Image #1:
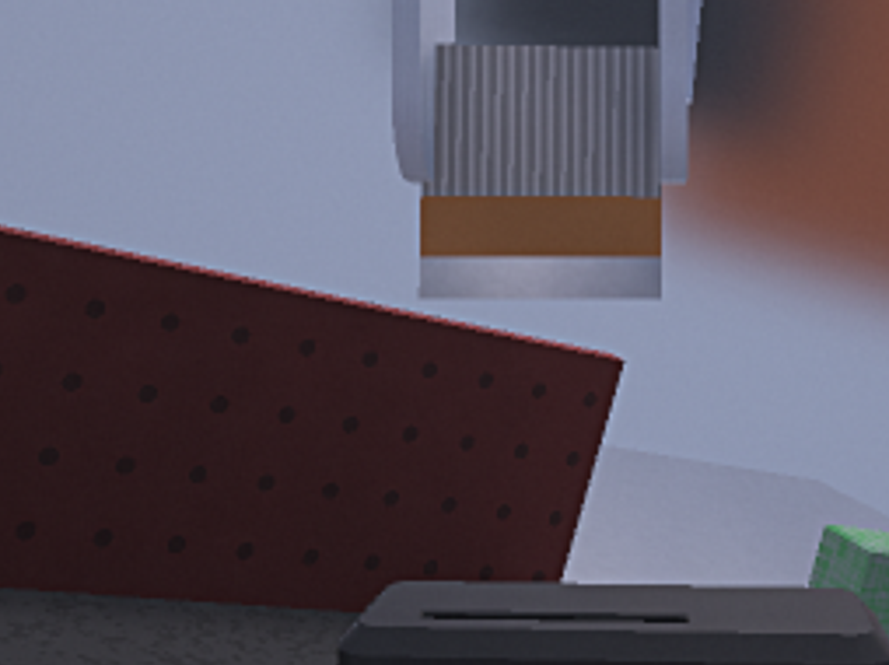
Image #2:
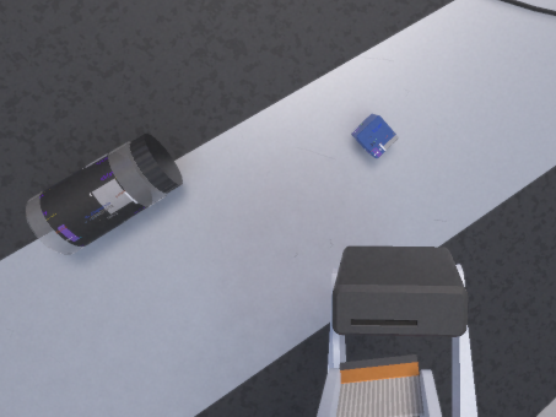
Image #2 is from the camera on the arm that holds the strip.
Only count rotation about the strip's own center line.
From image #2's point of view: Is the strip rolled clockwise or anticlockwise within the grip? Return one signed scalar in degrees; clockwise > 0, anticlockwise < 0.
-7.4
